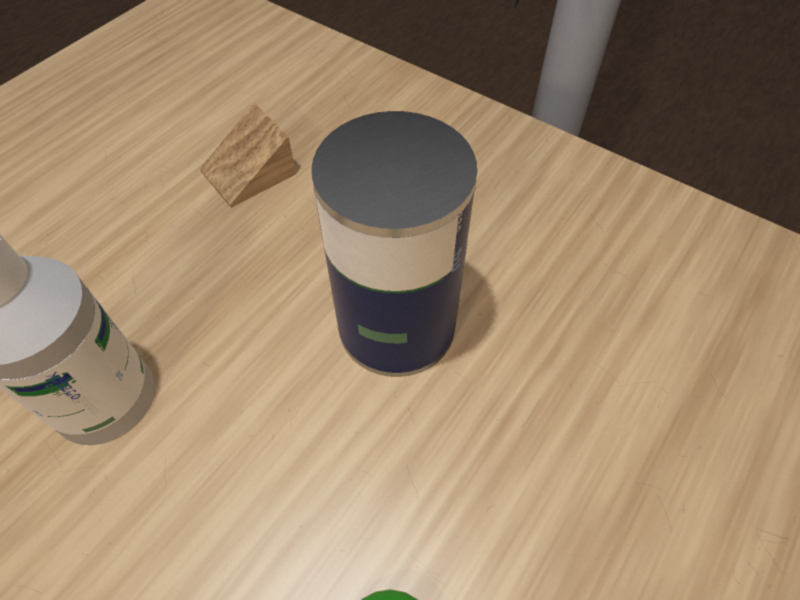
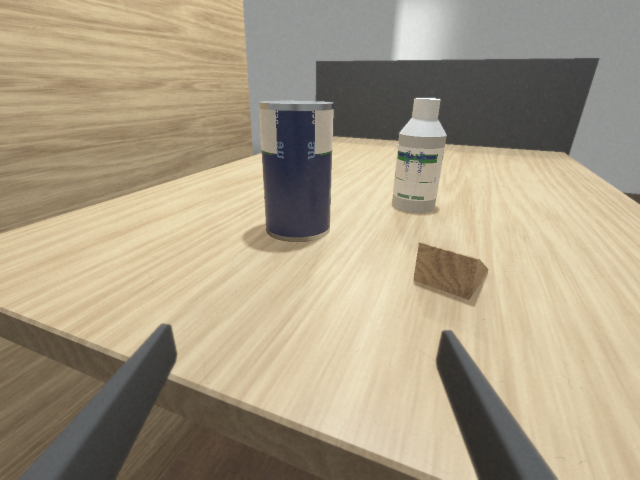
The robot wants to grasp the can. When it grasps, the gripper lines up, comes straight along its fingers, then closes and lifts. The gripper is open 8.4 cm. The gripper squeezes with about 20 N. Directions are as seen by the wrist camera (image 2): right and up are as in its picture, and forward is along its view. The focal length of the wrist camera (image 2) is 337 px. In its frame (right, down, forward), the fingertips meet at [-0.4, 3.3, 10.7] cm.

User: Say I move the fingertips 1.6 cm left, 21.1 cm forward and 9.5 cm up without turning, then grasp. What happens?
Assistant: It's held firmly, and lifts cleanly.

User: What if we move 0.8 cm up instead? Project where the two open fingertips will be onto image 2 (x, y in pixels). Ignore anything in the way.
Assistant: [174, 313] and [438, 319]

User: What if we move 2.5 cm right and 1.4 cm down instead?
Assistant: [253, 384] and [517, 390]

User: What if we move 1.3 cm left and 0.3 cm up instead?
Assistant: [133, 330] and [397, 336]

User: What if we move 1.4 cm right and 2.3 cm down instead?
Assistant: [217, 412] and [481, 419]
